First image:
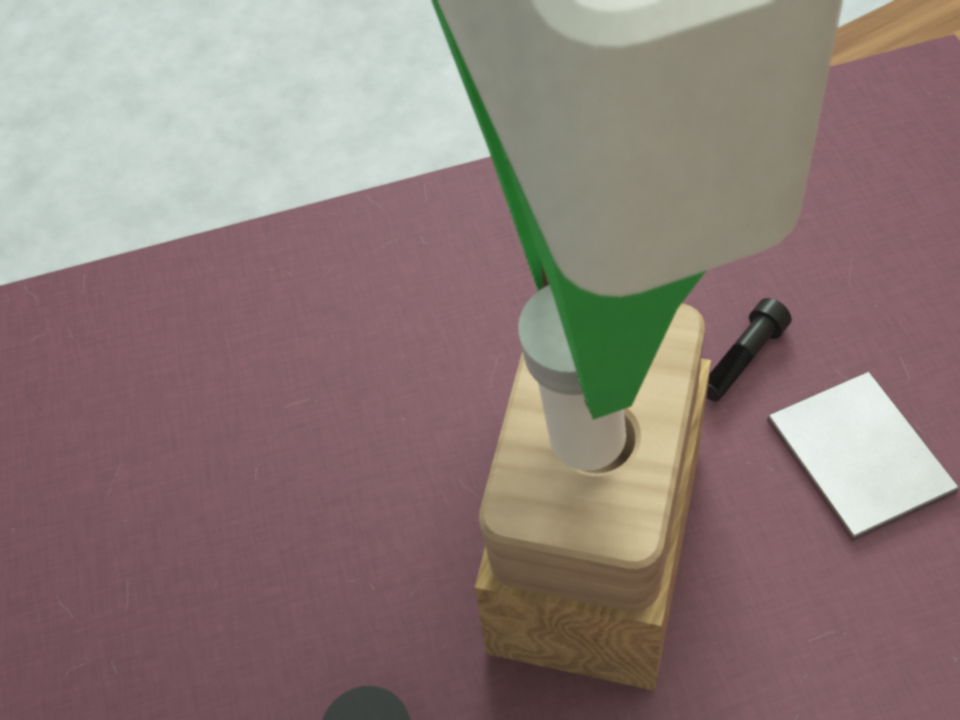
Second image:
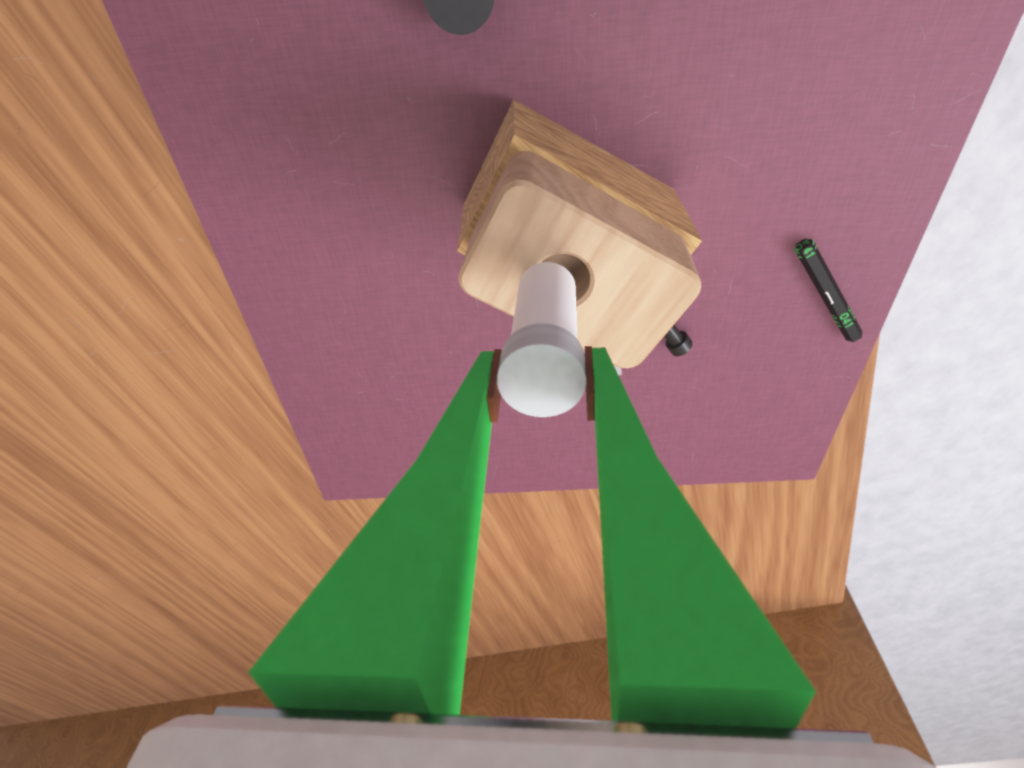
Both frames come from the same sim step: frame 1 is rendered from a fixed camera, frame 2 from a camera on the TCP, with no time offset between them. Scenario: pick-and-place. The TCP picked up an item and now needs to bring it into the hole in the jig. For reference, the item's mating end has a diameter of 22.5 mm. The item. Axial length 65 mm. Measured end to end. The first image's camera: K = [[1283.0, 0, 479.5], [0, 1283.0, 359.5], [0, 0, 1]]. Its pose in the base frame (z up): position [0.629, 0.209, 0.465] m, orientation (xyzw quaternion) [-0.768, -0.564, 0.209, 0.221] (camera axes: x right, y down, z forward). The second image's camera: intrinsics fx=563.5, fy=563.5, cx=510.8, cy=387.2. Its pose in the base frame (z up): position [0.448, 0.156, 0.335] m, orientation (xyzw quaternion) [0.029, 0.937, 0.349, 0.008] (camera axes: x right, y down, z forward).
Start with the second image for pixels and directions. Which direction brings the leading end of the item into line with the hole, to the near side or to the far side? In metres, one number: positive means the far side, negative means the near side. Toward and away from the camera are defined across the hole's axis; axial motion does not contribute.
+0.0044
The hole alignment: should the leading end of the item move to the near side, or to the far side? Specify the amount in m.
Far side, 0.0044 m
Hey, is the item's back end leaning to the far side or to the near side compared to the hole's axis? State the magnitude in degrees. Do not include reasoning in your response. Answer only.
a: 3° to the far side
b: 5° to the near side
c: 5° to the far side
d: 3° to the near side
d
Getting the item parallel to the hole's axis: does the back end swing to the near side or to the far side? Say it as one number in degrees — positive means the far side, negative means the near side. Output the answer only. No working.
+3
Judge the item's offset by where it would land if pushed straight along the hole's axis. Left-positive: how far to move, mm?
-6.1 mm
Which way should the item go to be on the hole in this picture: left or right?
right
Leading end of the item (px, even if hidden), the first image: [587, 437]
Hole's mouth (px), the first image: [596, 435]
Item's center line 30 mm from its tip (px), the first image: [580, 389]
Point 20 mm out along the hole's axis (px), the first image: [595, 405]
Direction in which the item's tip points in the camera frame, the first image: [0.14, 0.49, 0.86]
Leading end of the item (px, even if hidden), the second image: [546, 287]
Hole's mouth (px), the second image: [562, 281]
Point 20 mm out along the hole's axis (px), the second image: [561, 306]
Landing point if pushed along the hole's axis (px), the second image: [547, 272]
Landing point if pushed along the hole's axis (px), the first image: [588, 456]
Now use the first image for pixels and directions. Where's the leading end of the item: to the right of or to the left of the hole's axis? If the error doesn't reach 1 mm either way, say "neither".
Left
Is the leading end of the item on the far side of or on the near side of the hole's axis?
Near side
